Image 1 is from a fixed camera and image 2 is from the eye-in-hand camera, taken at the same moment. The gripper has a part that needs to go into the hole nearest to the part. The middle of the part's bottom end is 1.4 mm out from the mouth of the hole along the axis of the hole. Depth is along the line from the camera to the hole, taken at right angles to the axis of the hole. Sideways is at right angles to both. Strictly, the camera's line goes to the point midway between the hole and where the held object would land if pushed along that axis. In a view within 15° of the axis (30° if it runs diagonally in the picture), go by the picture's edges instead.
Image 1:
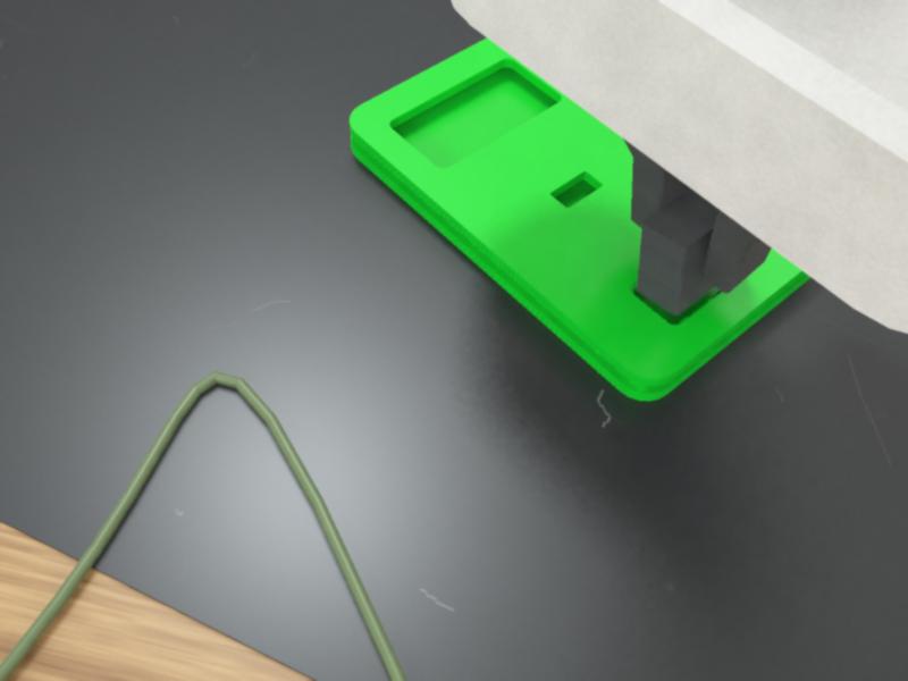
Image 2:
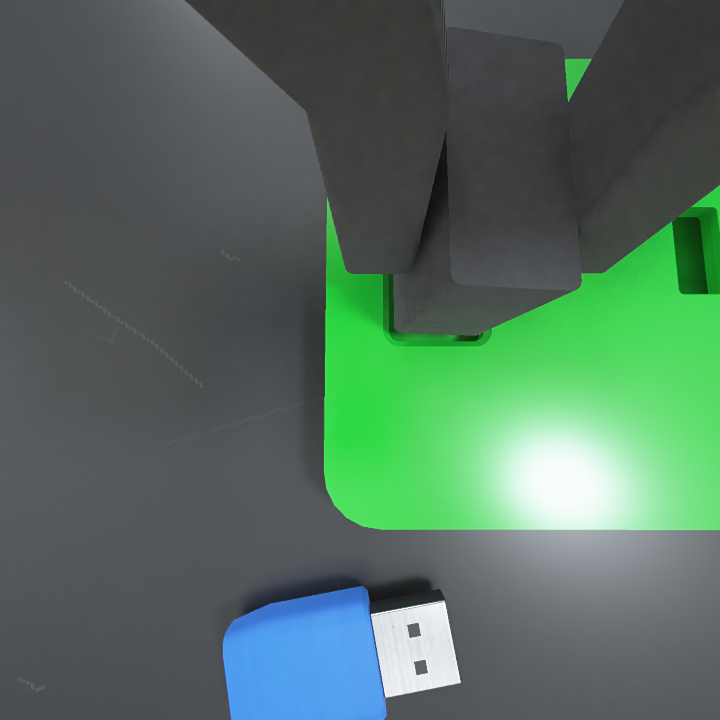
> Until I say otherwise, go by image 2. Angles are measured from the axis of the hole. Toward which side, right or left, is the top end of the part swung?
right
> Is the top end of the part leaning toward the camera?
No
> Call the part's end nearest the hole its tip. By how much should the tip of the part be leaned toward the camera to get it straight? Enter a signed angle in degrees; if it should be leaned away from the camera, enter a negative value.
-4.4°
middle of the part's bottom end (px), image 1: (690,275)
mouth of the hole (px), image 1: (689,278)
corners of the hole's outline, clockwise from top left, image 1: (631,288), (703,235), (746,268), (674,324)
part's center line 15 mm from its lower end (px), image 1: (696,233)
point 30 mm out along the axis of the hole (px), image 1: (718,199)
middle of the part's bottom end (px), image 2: (436,246)
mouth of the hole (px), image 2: (435,250)
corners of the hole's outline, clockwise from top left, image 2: (388,165), (479,165), (485,340), (389,340)
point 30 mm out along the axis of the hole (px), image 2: (493,120)
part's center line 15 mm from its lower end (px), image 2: (476,197)
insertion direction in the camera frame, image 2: [0.00, 0.13, 0.99]
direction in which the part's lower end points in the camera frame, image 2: [-0.16, 0.14, 0.98]
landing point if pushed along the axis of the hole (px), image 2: (434,249)
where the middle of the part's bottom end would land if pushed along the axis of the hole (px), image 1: (689,278)
